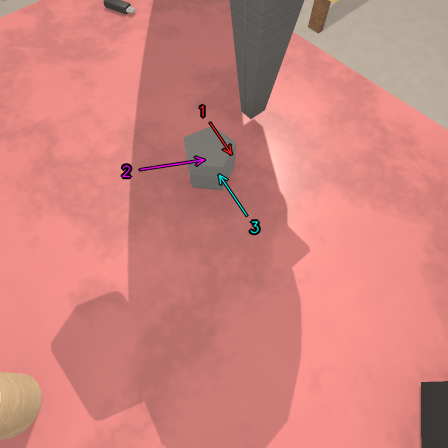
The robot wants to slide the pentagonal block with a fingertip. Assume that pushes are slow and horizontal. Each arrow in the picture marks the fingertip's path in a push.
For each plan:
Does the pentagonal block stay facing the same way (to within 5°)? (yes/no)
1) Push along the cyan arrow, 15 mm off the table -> yes
